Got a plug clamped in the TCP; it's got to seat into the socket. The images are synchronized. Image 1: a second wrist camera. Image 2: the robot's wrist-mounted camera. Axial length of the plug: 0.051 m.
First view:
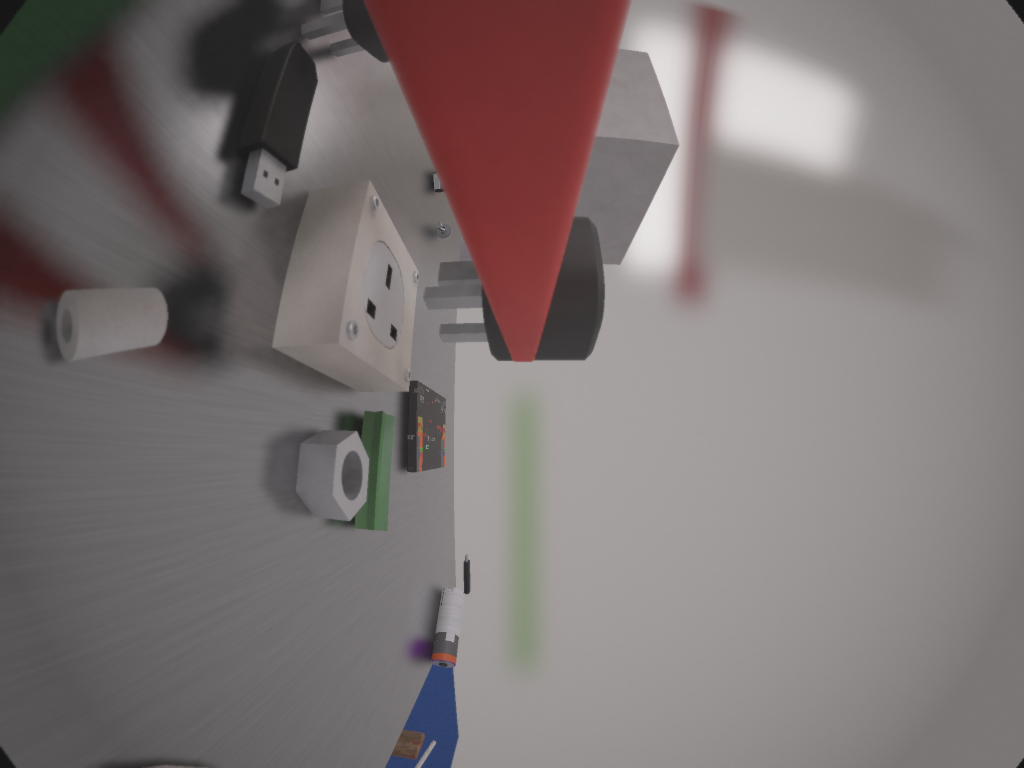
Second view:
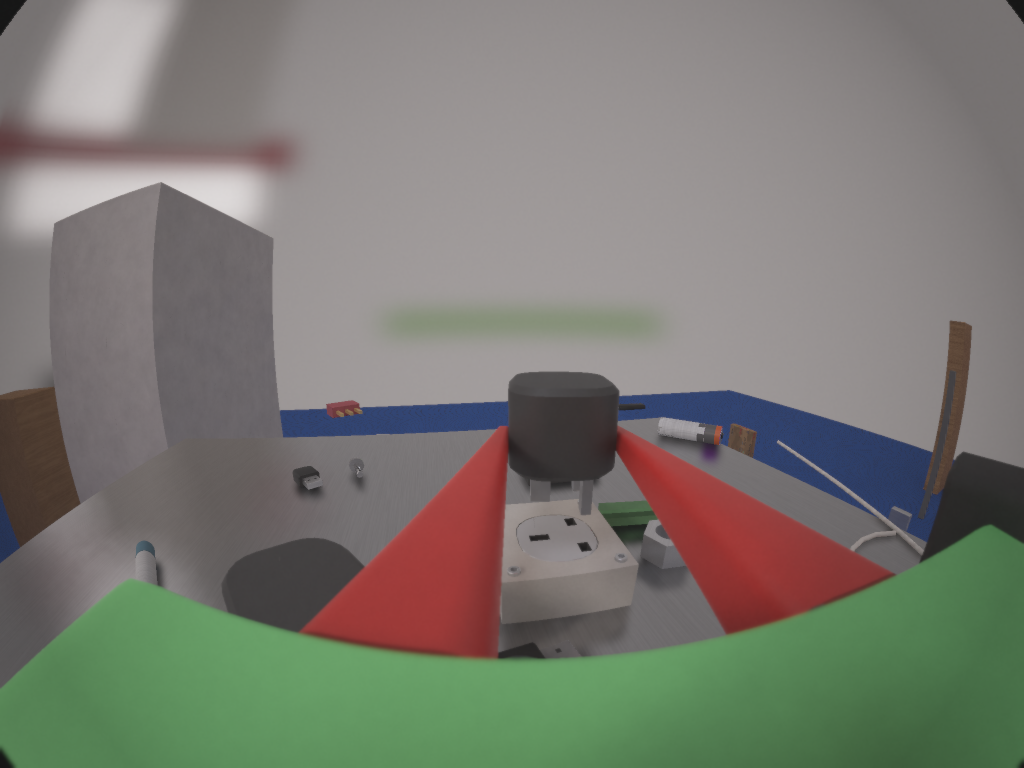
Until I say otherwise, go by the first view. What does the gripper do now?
Roll the plug 9° anticlockwise, as seen from its tail end. Then guide it straight in.
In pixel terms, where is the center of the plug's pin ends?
(436, 293)
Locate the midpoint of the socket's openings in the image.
(386, 296)
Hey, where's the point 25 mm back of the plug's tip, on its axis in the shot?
(511, 290)
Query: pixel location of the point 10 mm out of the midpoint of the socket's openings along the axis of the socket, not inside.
(414, 294)
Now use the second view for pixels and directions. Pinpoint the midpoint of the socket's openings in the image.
(556, 536)
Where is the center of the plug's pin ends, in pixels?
(557, 500)
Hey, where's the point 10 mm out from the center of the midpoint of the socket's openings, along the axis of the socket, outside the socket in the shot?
(557, 516)
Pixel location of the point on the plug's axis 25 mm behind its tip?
(560, 444)
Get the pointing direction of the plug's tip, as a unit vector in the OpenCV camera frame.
[0.00, 0.98, 0.19]
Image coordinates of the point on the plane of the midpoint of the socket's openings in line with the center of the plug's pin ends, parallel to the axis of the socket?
(556, 536)
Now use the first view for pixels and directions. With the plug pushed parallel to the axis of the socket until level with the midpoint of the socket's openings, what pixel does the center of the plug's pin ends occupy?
(386, 295)
